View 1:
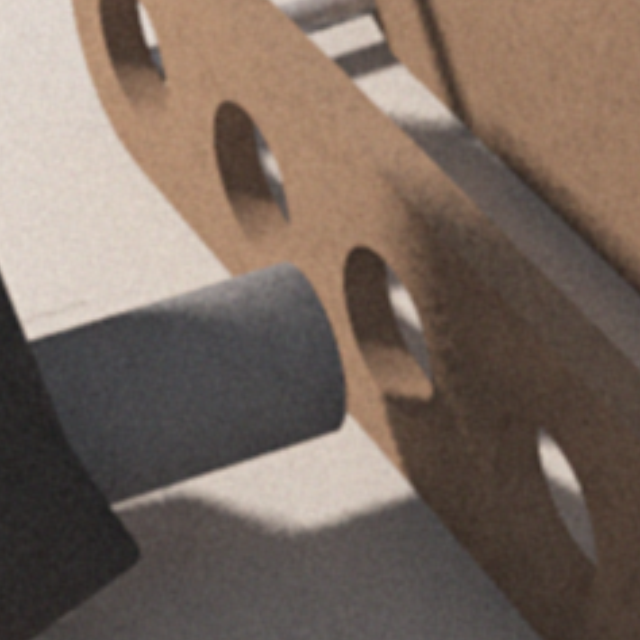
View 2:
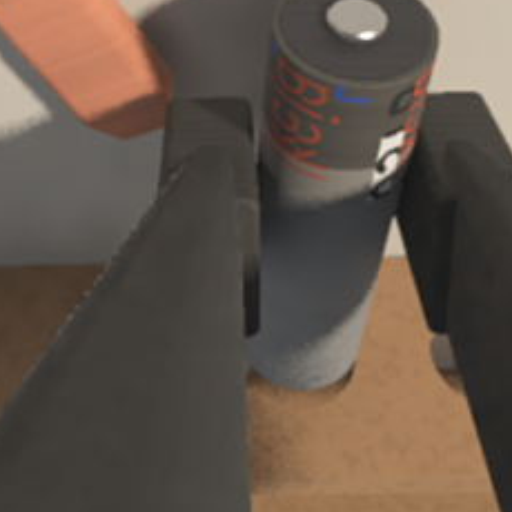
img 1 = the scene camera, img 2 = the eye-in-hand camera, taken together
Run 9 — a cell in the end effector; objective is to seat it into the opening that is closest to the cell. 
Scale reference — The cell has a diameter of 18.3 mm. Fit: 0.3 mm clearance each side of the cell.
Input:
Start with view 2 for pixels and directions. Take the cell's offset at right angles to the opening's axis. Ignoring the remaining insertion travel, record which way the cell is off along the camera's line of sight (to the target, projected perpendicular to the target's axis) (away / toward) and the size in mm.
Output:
Toward, 1.5 mm

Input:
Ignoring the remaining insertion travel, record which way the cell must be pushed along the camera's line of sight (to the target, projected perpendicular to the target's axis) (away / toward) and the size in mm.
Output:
Away, 1.5 mm
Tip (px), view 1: (312, 346)
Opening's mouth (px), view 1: (386, 331)
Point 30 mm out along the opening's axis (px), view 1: (126, 427)
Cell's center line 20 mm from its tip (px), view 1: (132, 403)
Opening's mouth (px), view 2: (295, 354)
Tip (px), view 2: (298, 335)
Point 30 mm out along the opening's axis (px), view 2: (302, 245)
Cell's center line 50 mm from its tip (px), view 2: (338, 117)
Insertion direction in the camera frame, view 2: [0.04, 0.71, 0.71]
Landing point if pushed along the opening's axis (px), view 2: (296, 363)
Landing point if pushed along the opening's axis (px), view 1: (385, 319)

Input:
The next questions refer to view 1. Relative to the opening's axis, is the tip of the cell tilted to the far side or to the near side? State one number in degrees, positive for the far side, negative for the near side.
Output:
-2
